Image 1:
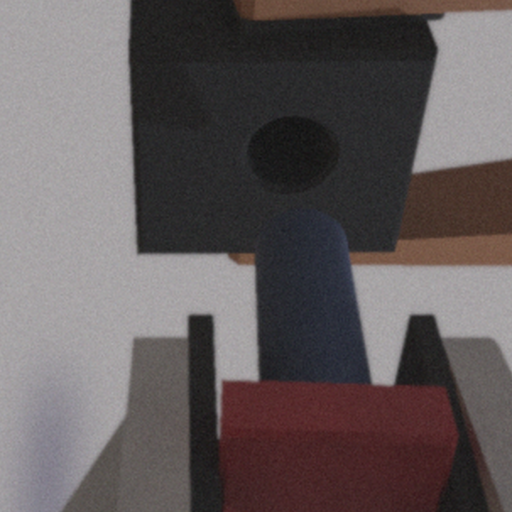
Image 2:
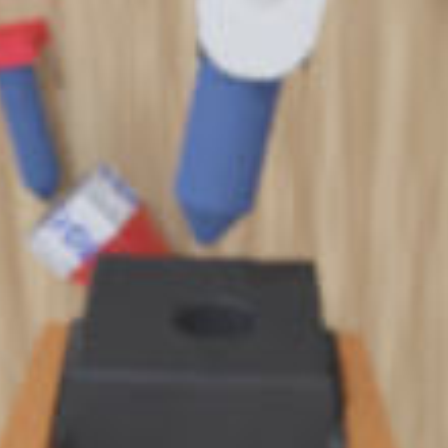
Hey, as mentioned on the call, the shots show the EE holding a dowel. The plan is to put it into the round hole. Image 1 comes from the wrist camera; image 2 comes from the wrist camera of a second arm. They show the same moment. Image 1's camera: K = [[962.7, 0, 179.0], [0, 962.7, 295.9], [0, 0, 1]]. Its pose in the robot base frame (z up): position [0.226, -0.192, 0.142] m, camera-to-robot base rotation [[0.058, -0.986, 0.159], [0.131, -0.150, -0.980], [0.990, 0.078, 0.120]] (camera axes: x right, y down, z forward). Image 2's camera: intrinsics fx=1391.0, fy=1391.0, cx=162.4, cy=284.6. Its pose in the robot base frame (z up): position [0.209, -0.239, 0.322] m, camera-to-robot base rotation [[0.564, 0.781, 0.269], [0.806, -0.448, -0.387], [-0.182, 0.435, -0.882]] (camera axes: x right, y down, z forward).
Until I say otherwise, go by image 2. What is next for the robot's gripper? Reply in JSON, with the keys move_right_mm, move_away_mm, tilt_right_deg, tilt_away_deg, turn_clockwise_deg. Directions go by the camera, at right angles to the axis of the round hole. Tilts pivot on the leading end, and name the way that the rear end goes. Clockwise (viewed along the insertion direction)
{"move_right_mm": 1.7, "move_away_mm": 0.1, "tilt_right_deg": -9, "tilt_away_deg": -4, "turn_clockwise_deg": 0}
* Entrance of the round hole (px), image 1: [290, 155]
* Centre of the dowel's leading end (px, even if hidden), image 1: [297, 219]
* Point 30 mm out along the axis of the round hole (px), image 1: [318, 338]
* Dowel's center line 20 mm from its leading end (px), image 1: [308, 324]
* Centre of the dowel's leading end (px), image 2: [204, 243]
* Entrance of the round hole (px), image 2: [215, 316]
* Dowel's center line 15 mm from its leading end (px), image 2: [229, 127]
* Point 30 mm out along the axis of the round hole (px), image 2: [224, 85]
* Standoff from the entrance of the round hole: 9.9 mm
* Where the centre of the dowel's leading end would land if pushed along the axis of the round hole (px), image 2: [201, 316]
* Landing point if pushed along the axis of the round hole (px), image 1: [289, 166]
